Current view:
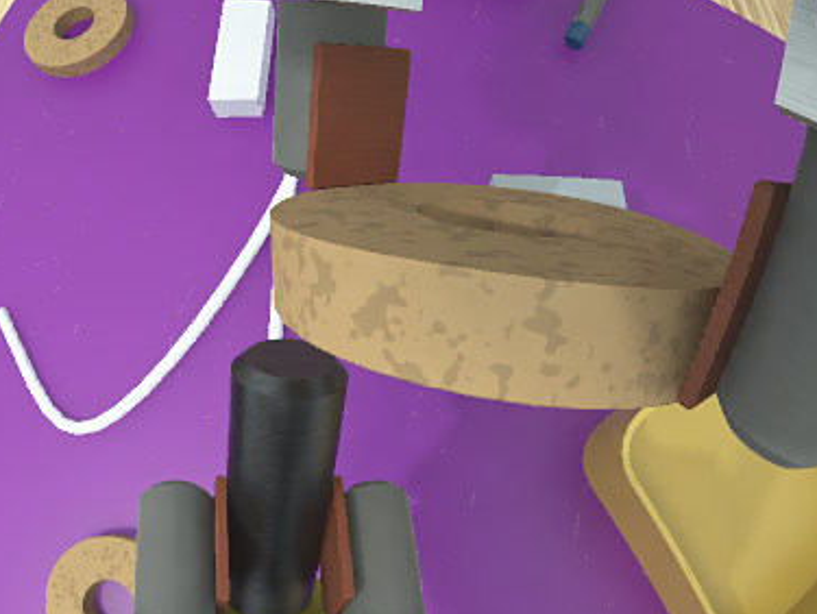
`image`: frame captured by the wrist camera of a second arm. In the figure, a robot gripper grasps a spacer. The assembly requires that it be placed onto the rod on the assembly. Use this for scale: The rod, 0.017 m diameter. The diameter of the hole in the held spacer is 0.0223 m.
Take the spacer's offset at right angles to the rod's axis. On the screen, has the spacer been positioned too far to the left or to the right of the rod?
It has been positioned too far to the right.

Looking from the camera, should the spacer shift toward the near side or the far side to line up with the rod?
Far side

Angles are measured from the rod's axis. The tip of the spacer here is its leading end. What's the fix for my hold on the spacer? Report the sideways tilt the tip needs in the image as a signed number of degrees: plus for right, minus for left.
-6°

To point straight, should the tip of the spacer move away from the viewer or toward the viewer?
away

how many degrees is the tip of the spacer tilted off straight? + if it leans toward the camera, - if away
+2°
